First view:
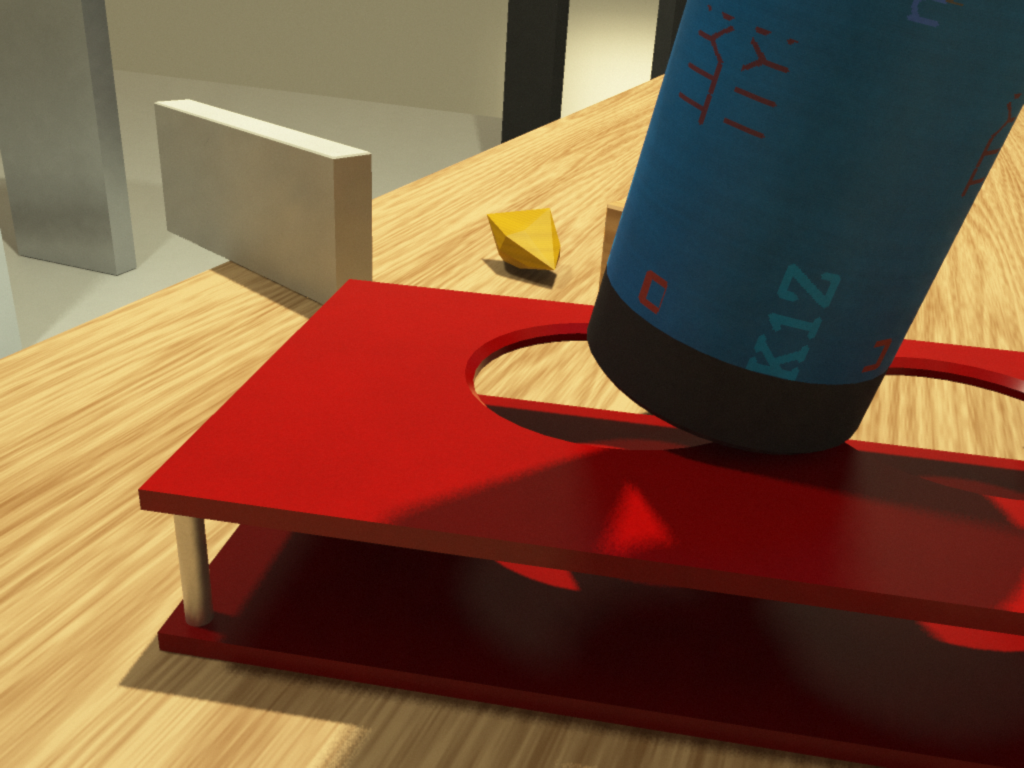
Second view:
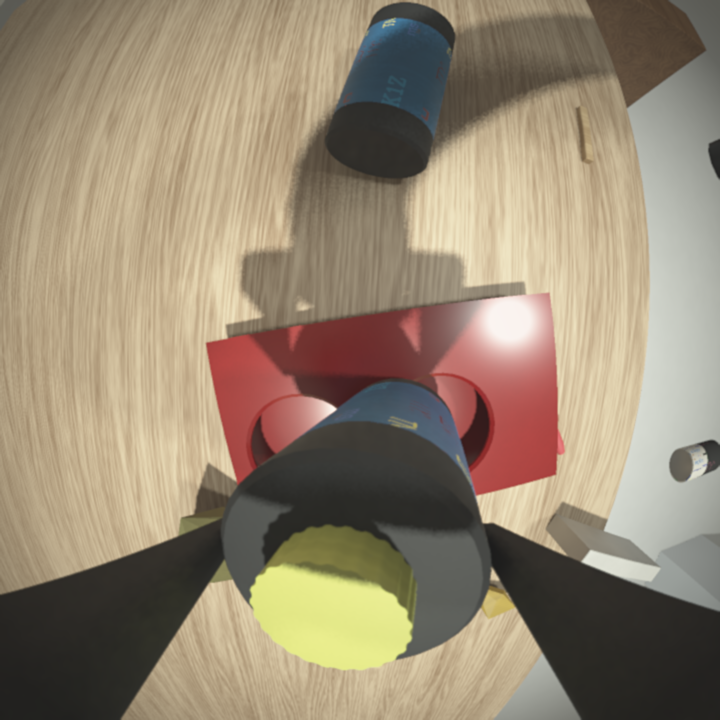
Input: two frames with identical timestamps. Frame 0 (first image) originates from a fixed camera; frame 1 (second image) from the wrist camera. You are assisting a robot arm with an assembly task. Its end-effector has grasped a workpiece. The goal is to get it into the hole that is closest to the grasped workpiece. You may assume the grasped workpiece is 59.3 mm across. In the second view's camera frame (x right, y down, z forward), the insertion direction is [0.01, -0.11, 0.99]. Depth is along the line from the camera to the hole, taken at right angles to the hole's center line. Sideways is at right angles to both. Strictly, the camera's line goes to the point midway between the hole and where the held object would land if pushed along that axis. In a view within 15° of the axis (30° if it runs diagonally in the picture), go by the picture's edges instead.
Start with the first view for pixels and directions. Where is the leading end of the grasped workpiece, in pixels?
(719, 374)
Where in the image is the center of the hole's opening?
(612, 377)
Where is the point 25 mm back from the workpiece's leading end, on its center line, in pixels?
(761, 269)
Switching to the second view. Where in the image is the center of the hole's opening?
(438, 432)
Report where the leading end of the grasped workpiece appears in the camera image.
(398, 434)
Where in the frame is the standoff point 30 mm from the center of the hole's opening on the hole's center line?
(452, 452)
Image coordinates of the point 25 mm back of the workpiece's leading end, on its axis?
(393, 449)
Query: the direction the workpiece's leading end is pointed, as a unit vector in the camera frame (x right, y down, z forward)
[0.20, -0.06, 0.98]
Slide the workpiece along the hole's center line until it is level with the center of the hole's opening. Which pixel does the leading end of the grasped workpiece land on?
(397, 431)
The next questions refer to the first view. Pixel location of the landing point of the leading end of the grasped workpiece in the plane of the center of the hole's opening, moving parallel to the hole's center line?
(715, 398)
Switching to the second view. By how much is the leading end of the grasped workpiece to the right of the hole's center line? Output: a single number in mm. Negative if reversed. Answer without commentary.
-19.8
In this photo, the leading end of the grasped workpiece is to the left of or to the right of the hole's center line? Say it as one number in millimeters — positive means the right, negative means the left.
-19.8
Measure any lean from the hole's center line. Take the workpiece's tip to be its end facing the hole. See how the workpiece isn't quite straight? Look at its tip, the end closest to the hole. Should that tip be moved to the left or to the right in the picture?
Left
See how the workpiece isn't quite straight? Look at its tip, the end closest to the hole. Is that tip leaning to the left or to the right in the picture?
Right
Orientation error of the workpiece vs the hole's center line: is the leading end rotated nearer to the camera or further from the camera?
further
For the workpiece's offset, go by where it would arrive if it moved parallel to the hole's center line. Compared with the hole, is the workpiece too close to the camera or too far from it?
Too close
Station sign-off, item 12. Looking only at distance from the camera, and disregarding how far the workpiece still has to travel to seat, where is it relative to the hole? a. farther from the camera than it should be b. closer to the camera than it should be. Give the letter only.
b
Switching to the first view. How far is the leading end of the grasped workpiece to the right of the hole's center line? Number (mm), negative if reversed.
22.7
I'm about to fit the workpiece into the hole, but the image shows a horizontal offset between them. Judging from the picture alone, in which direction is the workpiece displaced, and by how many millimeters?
Right, 22.7 mm.
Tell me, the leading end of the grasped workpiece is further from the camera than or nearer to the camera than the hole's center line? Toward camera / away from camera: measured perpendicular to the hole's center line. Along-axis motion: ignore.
nearer
